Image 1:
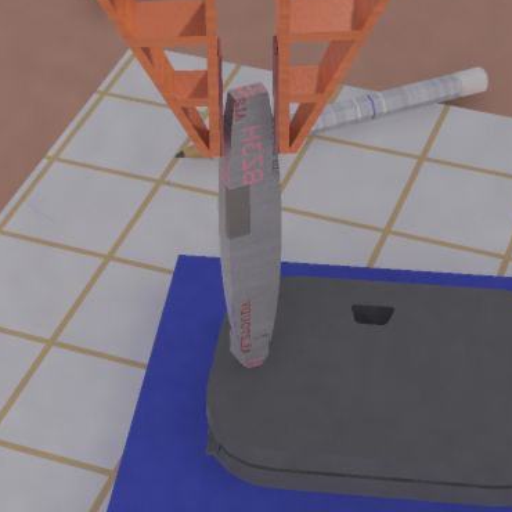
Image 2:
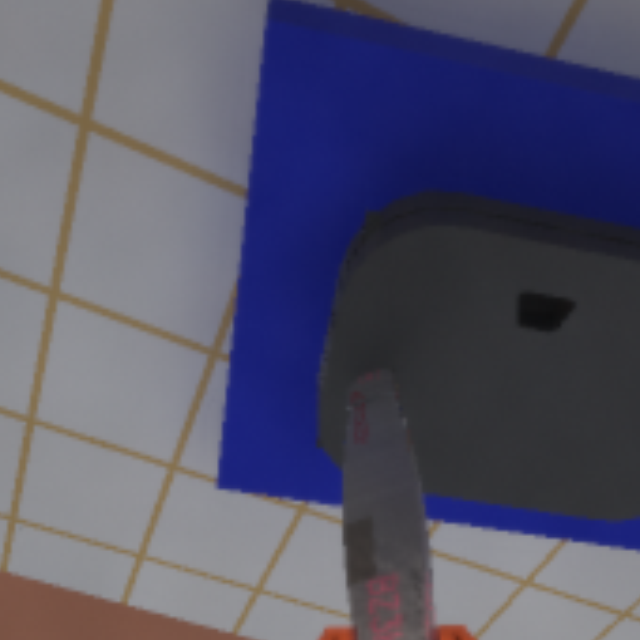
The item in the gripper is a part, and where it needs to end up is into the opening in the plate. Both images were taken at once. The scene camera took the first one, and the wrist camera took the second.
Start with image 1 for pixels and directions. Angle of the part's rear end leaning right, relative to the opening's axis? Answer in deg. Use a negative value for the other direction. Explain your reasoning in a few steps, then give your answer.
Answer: Leading end at (252, 362)
50 mm back along its center line: (249, 202)
If it were straight, that would be at (244, 206)
The difference has a component of 5.4 px right
At about 4.31 px/mm, that's 5.4 / 4.31 = 1.3 mm
Its rear end leans asin(1.3 / 50) = 1° that way, so its leading end points left
So: 1
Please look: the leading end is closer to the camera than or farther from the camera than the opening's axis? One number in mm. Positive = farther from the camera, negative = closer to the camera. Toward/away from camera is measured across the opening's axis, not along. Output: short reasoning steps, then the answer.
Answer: Image 1: leading end at (252, 362), opening at (372, 314)
Image 2: leading end at (373, 379), opening at (541, 312)
Let g be the gap along the axis, d the offset away from image 1's camera, and s the offset to the right in image 1
s ≈ -30.4 mm
In image 1 it looks -11.8 mm out along the axis: 0.72 g + 0.69 d + 0.03 s = -11.8
In image 2 it looks 1.3 mm out along the axis: 0.54 g - 0.76 d + 0.36 s = 1.3
Solving: g = 0.2 mm, d = -16.0 mm
So: -16.0
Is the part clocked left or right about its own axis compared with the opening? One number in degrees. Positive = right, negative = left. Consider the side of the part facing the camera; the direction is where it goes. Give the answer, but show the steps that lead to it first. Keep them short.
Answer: Across its leading end, its midline runs from (242, 365) to (262, 358)
Matched to the opening, that would run from (241, 361) to (263, 363)
So it's rolled about 32° right
So: 32
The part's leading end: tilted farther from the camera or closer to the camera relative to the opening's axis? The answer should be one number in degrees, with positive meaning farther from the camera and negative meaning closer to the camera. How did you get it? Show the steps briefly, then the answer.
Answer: If it were straight, the part would be seen about 45° from end-on
It's seen about 46° from end-on
Its rear end leans 46 - 45 = 1° farther from the camera, so its leading end points closer to the camera
So: -1
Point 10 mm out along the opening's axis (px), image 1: (372, 285)
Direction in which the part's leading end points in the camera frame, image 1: [-0.01, 0.85, 0.53]
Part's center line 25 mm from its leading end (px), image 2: (380, 458)
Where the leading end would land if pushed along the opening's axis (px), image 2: (373, 378)
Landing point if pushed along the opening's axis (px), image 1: (252, 362)
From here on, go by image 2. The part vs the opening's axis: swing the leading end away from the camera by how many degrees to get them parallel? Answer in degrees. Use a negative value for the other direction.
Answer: -1
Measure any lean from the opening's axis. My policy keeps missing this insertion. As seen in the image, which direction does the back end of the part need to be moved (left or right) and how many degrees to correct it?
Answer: Left, 2 degrees
